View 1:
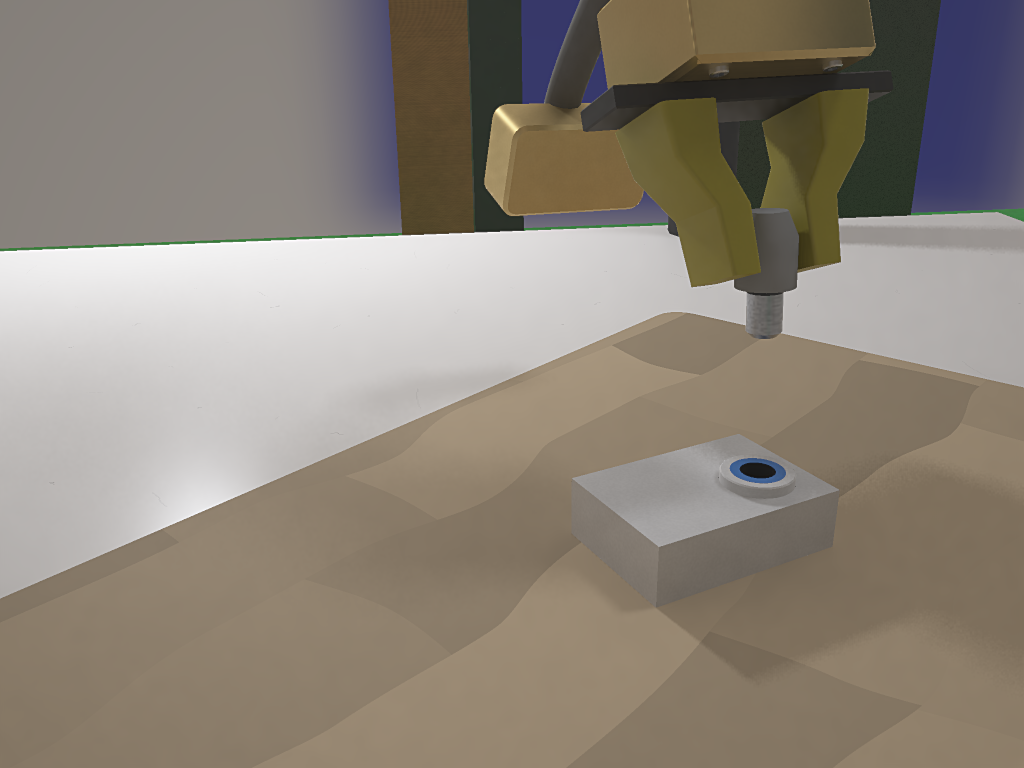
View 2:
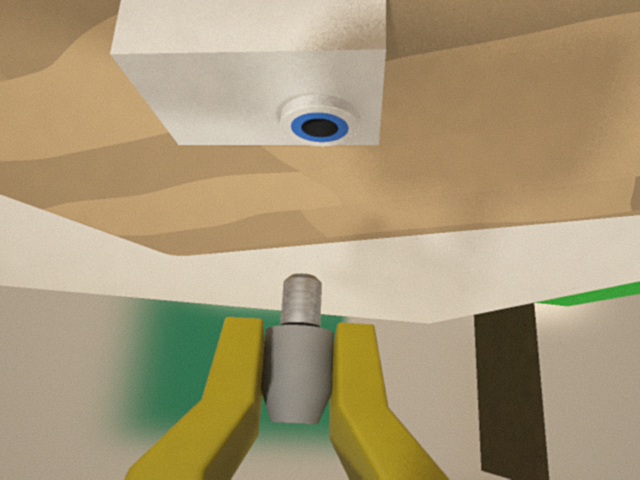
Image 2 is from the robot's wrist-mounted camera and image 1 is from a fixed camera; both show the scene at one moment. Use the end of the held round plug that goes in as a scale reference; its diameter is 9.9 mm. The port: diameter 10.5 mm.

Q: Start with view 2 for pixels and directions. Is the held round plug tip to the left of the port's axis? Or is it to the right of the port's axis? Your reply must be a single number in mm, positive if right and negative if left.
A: -2
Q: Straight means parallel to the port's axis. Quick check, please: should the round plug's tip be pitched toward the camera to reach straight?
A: Yes
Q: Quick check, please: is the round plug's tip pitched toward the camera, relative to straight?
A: No
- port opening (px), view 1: [757, 470]
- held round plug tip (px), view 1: [763, 335]
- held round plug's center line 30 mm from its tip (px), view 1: [767, 228]
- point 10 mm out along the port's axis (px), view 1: [760, 440]
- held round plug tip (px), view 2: [303, 277]
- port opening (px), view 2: [319, 128]
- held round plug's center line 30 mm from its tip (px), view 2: [295, 401]
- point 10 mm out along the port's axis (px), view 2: [318, 160]
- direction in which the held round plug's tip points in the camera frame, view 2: [0.04, -0.93, 0.37]
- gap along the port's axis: 43 mm
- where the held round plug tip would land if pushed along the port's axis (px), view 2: [311, 128]
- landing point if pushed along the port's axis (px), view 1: [751, 472]
